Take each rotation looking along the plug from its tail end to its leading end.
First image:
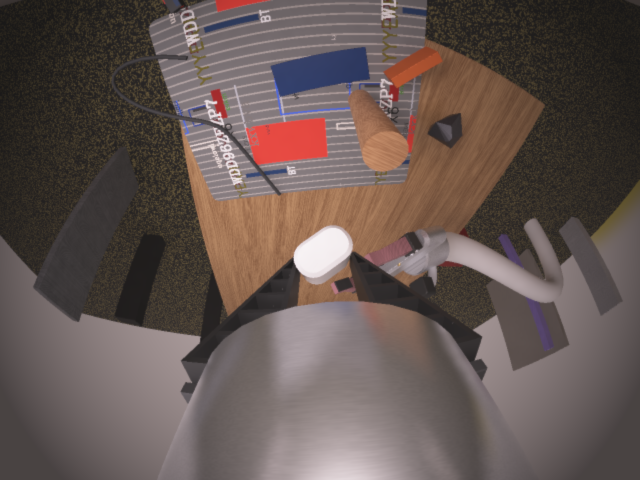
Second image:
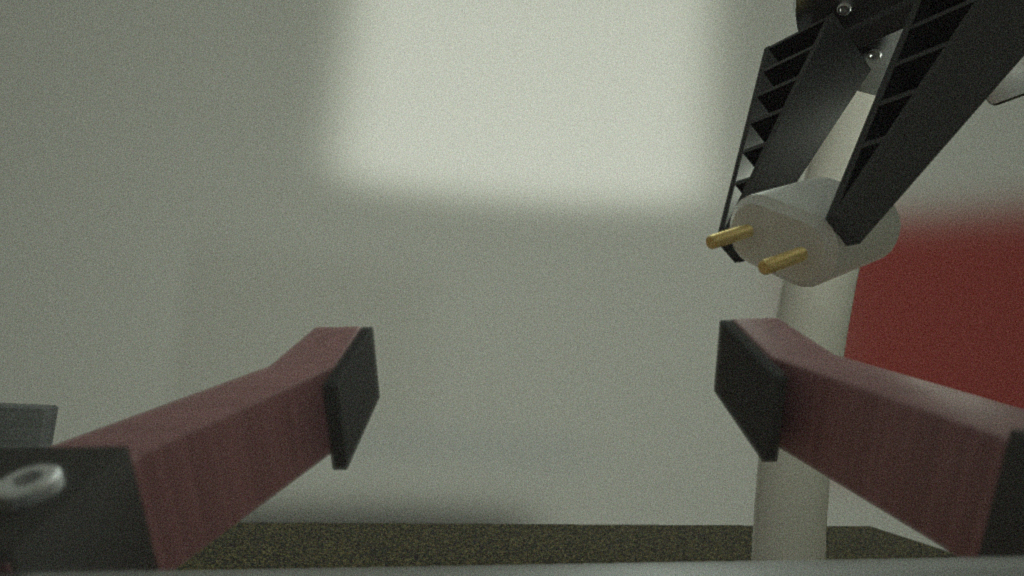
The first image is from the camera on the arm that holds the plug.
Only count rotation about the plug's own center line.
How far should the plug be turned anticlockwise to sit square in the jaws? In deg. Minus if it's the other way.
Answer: -31
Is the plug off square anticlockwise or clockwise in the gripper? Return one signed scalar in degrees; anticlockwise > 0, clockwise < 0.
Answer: 31
